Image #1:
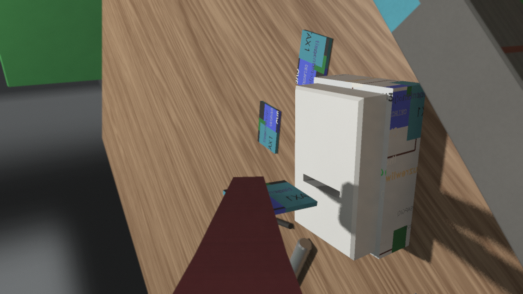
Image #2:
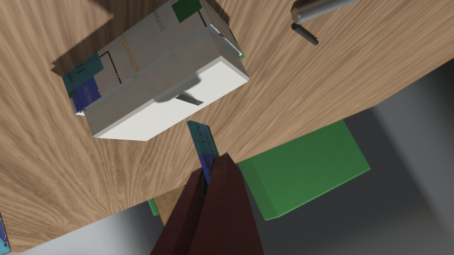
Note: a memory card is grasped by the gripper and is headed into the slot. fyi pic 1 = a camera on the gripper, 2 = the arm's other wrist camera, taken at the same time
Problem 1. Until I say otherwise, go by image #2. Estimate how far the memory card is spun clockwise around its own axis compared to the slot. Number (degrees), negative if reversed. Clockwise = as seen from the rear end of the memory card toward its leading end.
3
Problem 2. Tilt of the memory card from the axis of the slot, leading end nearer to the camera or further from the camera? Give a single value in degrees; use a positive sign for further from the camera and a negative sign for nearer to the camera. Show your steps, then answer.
If it were straight, the memory card would be seen about 74° from end-on
It's seen about 76° from end-on
Its rear end leans 76 - 74 = 2° further from the camera, so its leading end points nearer to the camera
Answer: -2
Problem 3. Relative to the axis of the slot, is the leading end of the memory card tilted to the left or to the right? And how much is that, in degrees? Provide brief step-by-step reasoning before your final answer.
Leading end at (198, 123)
20 mm back along its center line: (212, 162)
If it were straight, that would be at (215, 161)
The difference has a component of 3.8 px to the left
At about 2.14 px/mm, that's 3.8 / 2.14 = 1.8 mm
Its rear end leans asin(1.8 / 20) = 5° that way, so its leading end points to the right
Answer: Right, 5 degrees
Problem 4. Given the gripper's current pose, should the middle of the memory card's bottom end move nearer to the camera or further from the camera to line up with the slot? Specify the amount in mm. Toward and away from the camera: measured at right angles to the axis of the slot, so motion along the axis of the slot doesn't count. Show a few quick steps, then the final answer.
Image #2: leading end at (198, 123), slot at (190, 100)
Image #1: leading end at (300, 192), slot at (320, 185)
Let g be the gap along the axis, d the offset away from image #2's camera, and s the offset to the right in image #2
s ≈ -1.3 mm
In image #2 it looks 11.7 mm out along the axis: 0.94 g + 0.34 d = 11.7
In image #1 it looks 0.2 mm across the axis (down is positive): -0.76 d + 0.65 s = 0.2
Solving: g = 12.9 mm, d = -1.4 mm
Answer: Further, 1.4 mm
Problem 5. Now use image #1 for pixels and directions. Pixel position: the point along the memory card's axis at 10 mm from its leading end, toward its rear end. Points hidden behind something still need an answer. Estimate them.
(281, 195)
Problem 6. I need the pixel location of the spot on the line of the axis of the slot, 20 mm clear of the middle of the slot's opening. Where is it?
(284, 196)
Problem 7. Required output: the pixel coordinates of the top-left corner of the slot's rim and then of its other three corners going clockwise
(303, 173), (339, 191), (339, 199), (303, 180)
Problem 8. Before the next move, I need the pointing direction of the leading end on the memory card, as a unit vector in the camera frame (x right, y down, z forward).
[0.85, -0.08, 0.52]
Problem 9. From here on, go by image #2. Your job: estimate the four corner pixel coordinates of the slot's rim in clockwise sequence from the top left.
(174, 98), (181, 93), (204, 102), (198, 105)
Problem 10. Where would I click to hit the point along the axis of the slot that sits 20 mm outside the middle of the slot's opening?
(206, 136)
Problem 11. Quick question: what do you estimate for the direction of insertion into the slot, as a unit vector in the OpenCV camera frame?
[-0.42, -0.88, 0.22]
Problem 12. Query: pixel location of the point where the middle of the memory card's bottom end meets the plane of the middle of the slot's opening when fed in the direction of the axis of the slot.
(187, 100)
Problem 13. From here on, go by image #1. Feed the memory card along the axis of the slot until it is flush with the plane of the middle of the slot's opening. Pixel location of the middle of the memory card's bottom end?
(322, 185)
